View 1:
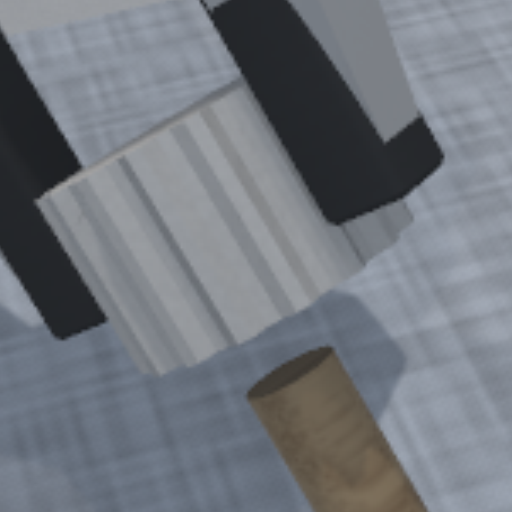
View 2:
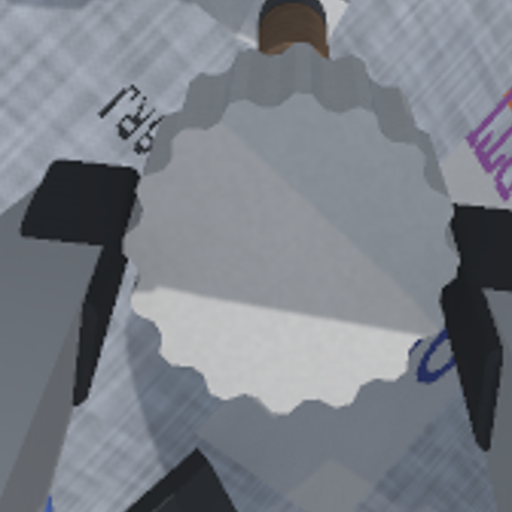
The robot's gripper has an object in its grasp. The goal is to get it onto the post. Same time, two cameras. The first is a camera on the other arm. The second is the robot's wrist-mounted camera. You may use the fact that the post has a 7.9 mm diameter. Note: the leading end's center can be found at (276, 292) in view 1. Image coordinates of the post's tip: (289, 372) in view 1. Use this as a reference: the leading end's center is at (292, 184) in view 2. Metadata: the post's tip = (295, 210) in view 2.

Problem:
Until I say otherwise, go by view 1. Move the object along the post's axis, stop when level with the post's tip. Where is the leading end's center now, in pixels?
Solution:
(309, 349)

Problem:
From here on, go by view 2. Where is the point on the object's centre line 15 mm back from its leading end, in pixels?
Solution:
(291, 250)

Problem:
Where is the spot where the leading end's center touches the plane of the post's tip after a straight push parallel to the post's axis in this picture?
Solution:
(291, 164)

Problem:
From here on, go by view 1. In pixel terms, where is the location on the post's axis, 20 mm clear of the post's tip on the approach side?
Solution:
(160, 153)

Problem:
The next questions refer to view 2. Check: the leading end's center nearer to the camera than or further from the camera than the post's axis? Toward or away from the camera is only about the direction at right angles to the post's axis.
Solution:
Nearer

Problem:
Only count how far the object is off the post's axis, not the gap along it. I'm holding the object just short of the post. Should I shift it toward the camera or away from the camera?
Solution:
I should shift it away from the camera.

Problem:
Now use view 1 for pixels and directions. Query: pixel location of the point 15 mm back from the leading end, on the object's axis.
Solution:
(181, 132)

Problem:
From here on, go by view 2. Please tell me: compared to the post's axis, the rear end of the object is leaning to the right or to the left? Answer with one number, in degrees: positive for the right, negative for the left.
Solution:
-0.4

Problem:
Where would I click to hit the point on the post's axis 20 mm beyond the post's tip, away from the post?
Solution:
(297, 303)

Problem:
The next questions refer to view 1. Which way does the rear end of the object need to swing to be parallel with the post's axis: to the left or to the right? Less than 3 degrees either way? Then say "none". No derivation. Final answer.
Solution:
none
